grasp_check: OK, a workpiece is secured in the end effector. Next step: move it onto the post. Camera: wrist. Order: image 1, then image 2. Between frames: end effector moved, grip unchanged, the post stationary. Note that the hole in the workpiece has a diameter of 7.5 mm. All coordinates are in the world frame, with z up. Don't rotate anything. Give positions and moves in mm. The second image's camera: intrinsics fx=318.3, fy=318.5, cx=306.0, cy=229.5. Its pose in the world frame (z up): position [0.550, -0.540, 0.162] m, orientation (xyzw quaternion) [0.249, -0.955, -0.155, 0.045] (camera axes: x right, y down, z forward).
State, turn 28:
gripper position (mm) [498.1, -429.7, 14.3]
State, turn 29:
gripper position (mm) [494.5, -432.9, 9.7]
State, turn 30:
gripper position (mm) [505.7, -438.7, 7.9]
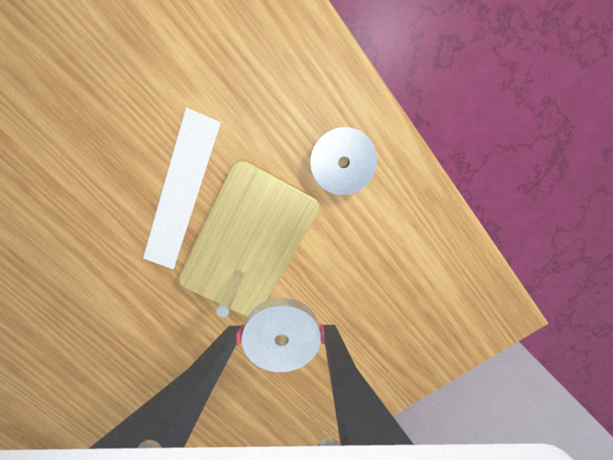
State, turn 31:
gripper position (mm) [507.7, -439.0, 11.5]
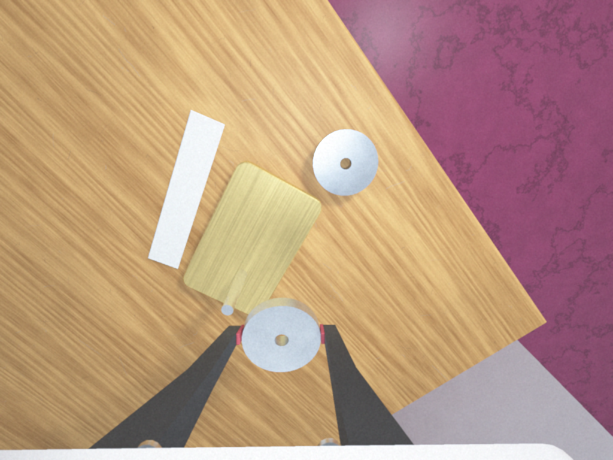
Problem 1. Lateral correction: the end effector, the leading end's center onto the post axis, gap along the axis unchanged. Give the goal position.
[538.6, -429.1, 11.5]
